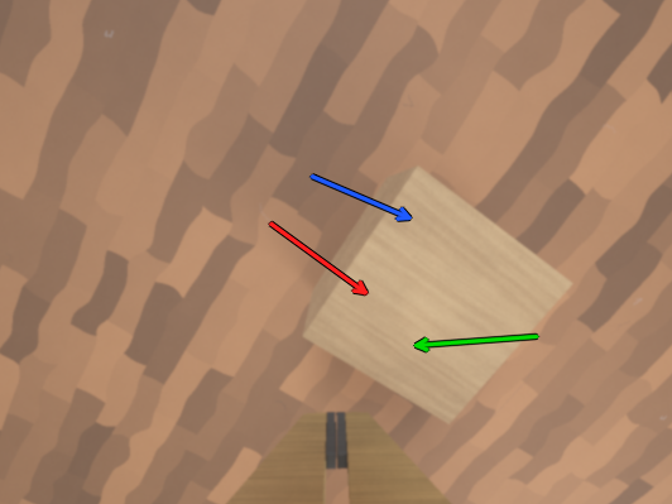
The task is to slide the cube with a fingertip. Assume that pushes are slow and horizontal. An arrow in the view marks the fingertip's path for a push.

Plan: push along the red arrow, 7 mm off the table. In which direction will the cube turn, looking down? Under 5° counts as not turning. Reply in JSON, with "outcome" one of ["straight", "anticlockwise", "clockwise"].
{"outcome": "anticlockwise"}
